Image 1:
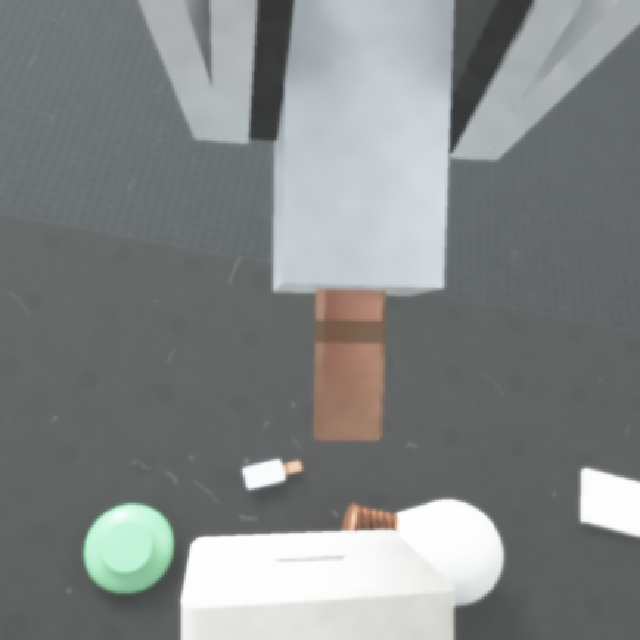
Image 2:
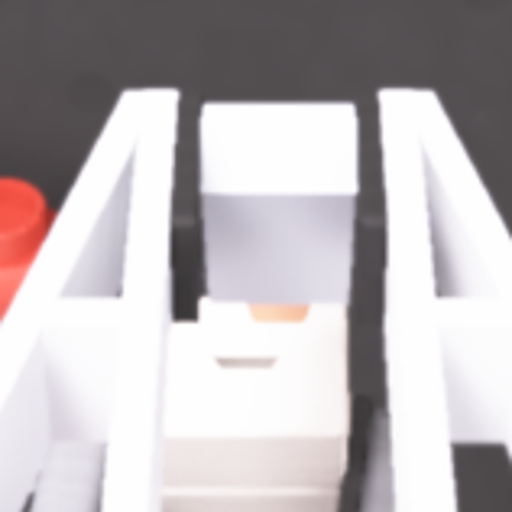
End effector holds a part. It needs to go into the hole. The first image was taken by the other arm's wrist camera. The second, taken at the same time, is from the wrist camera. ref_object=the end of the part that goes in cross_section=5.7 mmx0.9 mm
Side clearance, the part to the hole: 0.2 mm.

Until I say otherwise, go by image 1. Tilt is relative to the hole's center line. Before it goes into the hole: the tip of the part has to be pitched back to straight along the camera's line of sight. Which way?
Toward the lens
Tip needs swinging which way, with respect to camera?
Toward the camera.
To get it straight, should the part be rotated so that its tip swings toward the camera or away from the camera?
Toward the camera
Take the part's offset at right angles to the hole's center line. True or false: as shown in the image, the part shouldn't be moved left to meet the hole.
False
